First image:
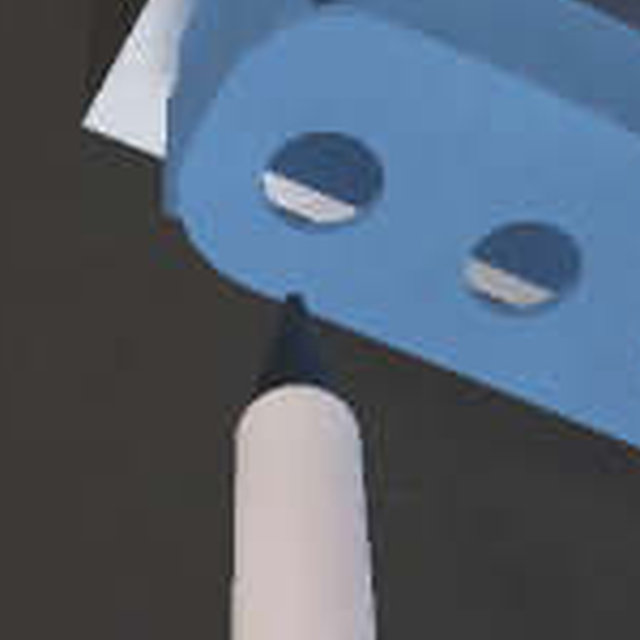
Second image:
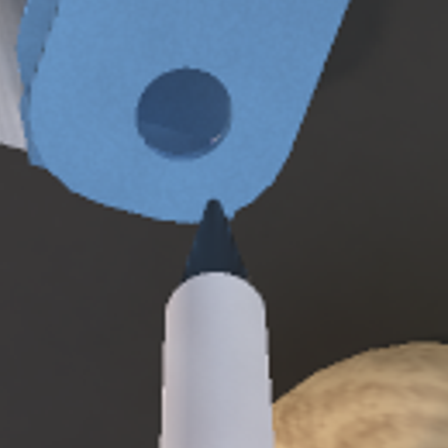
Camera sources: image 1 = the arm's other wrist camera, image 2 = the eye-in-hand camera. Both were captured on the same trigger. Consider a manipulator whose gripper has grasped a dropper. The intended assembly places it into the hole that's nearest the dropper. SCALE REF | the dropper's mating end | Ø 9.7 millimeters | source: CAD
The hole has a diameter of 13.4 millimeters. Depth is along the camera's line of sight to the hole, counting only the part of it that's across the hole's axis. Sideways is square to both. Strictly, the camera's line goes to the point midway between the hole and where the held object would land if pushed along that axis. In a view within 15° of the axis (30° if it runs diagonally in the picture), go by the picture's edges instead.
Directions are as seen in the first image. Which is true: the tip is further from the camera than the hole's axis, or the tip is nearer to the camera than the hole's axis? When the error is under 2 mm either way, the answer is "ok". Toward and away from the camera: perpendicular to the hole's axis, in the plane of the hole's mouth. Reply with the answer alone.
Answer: ok

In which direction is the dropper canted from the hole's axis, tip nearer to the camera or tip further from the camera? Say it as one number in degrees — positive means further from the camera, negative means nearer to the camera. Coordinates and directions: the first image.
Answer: 10

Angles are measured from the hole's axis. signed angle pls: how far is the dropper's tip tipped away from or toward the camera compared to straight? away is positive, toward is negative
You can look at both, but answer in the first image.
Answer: +10°
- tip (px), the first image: (293, 300)
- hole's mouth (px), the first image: (323, 183)
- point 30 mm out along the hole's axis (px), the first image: (339, 342)
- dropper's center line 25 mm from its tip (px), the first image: (297, 417)
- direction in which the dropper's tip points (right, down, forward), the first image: [-0.03, -0.50, 0.87]
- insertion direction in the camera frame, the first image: [-0.06, -0.63, 0.77]
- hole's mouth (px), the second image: (184, 114)
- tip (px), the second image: (213, 205)
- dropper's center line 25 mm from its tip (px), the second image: (215, 299)
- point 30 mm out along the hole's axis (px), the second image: (221, 194)
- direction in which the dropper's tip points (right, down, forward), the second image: [-0.03, -0.50, 0.87]
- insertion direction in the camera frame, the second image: [-0.19, -0.45, 0.87]
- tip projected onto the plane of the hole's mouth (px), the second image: (186, 143)
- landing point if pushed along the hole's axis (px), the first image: (285, 181)
